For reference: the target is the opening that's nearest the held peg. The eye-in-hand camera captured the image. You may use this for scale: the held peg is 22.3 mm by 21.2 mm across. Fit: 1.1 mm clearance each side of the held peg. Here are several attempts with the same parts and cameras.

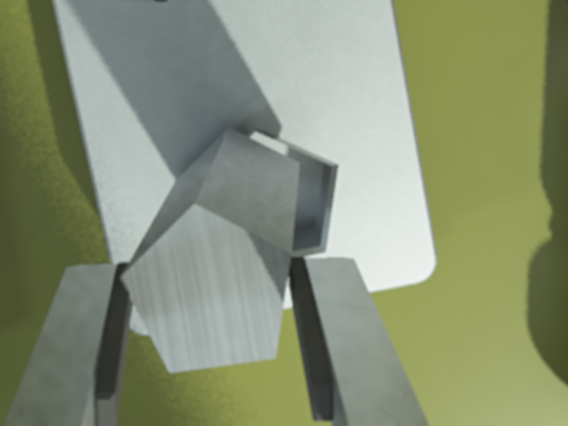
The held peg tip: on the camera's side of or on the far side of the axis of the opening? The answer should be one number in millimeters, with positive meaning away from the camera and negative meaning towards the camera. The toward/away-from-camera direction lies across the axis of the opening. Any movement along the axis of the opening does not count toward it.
-3.9

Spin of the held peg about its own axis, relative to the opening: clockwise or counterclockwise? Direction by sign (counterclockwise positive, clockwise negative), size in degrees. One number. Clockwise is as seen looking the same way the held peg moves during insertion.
-1

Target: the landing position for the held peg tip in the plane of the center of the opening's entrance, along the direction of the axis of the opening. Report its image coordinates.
(239, 184)

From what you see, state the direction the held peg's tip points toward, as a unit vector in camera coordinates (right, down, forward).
[0.07, -0.05, 1.00]

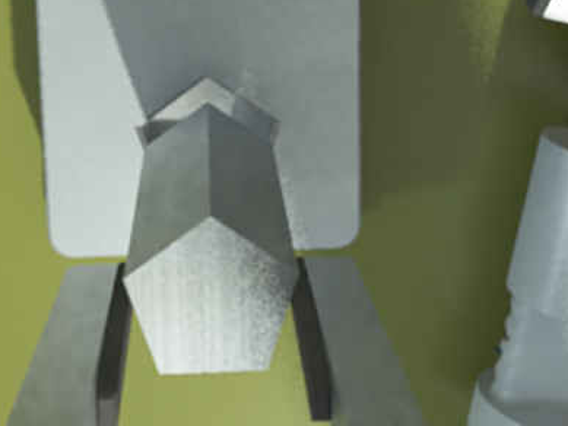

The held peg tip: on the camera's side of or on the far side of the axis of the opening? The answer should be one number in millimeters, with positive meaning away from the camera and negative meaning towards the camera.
0.0

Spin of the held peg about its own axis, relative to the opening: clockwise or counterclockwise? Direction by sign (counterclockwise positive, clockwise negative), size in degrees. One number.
0

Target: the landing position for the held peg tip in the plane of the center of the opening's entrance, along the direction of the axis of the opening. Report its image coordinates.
(208, 147)

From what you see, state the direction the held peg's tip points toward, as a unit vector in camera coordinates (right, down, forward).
[-0.04, -0.17, 0.98]

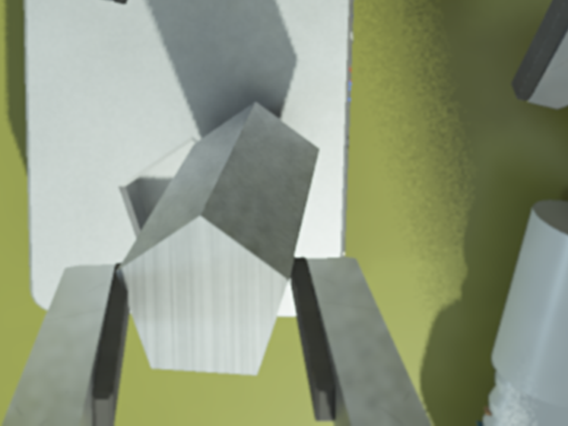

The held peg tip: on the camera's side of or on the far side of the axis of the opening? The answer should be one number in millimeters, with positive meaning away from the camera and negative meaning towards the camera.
-12.6

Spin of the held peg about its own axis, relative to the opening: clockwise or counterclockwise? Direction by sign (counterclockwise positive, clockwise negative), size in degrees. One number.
2

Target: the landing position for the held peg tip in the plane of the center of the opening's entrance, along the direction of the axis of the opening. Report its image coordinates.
(256, 150)

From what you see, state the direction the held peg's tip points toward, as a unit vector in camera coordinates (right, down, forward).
[0.14, -0.17, 0.97]

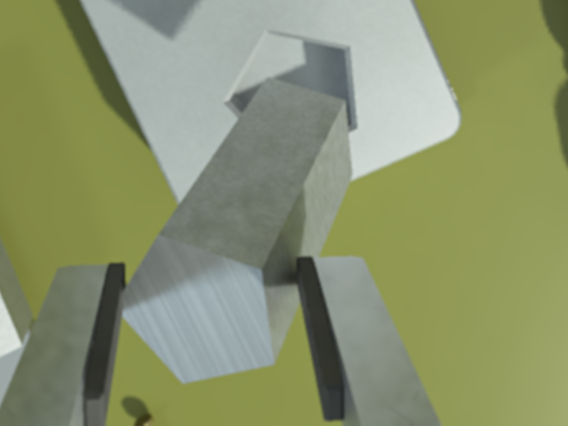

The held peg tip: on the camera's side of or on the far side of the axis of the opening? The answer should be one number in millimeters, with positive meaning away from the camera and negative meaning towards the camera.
0.4

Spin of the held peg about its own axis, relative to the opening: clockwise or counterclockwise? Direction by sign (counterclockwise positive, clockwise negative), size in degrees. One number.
0

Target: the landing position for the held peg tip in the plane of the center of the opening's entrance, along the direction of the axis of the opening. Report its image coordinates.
(285, 99)

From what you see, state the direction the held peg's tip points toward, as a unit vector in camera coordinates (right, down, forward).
[0.29, -0.31, 0.91]

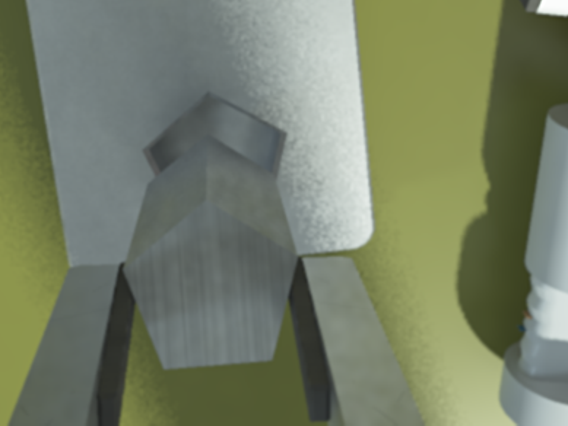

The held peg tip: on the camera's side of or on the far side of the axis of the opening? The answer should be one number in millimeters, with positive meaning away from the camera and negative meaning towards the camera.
1.9

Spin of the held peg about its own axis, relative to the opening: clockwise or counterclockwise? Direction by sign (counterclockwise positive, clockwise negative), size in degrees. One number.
-3

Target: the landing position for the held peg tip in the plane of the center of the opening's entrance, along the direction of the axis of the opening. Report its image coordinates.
(211, 173)

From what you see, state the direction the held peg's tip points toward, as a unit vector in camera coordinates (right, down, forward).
[-0.03, -0.02, 1.00]

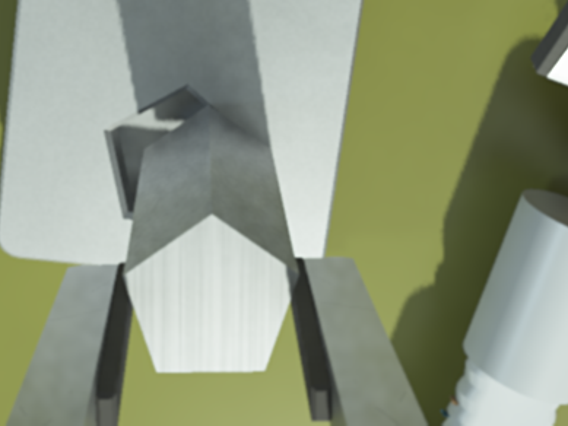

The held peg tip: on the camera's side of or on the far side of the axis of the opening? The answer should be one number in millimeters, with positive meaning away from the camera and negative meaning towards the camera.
1.1

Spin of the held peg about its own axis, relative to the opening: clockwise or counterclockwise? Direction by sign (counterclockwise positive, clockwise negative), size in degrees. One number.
7

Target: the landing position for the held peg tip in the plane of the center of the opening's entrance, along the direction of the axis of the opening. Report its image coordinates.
(208, 168)

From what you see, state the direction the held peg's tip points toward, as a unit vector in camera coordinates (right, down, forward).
[-0.04, -0.16, 0.99]

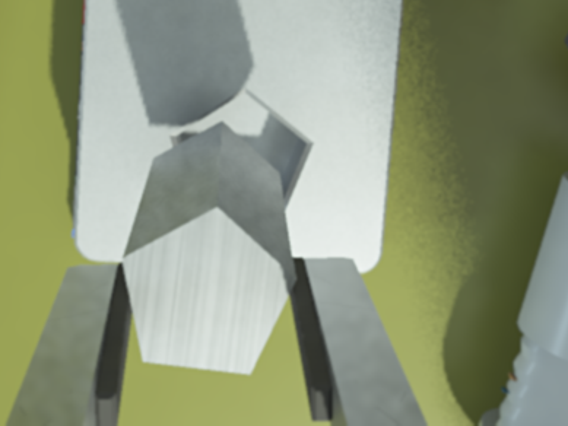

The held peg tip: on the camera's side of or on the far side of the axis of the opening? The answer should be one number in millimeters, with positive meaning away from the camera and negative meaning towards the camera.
0.1

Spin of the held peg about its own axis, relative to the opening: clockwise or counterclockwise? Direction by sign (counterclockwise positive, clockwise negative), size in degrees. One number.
-4

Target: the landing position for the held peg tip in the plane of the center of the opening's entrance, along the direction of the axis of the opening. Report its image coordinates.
(213, 164)

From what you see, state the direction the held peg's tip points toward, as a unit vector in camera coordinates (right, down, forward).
[-0.01, -0.09, 1.00]
